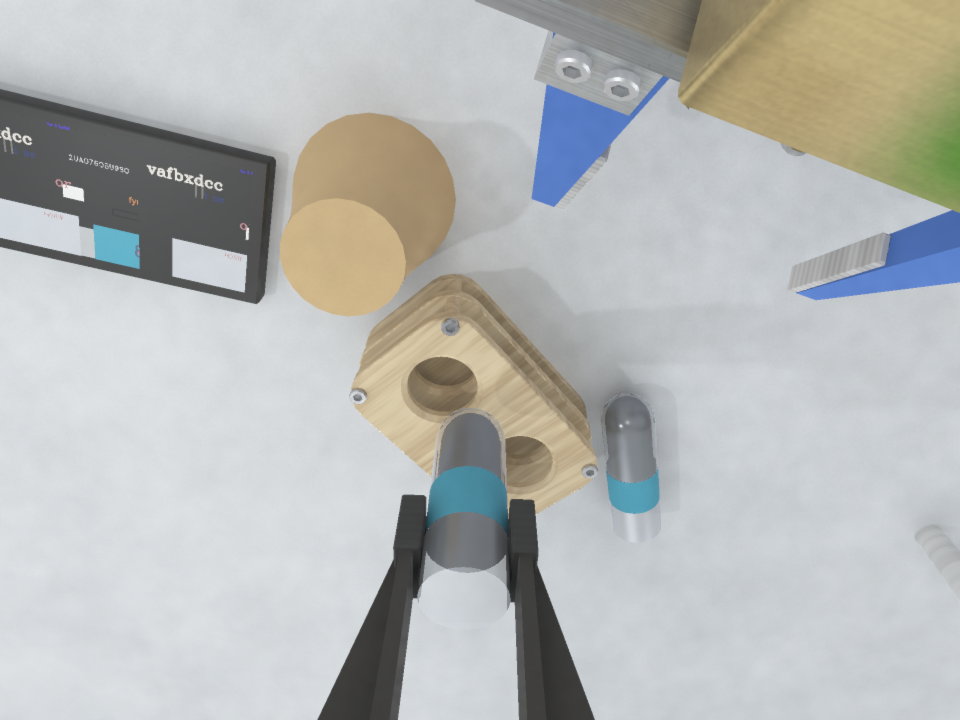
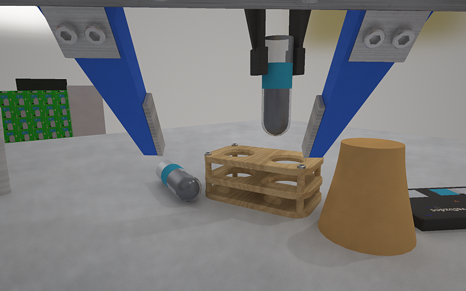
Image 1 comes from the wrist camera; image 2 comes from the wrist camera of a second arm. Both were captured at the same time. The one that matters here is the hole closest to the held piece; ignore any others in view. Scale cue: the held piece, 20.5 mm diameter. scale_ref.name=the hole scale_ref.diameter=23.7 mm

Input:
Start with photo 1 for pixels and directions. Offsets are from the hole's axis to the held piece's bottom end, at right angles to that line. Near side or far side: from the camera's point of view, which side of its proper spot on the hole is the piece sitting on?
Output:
Near side

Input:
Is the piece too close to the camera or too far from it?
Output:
Too close

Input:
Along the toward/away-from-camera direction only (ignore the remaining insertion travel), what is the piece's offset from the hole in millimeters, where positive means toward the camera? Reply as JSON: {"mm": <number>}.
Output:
{"mm": 0.9}

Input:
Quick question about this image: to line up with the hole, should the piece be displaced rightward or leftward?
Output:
It should be displaced leftward.

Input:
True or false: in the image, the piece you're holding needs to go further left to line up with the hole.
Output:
True
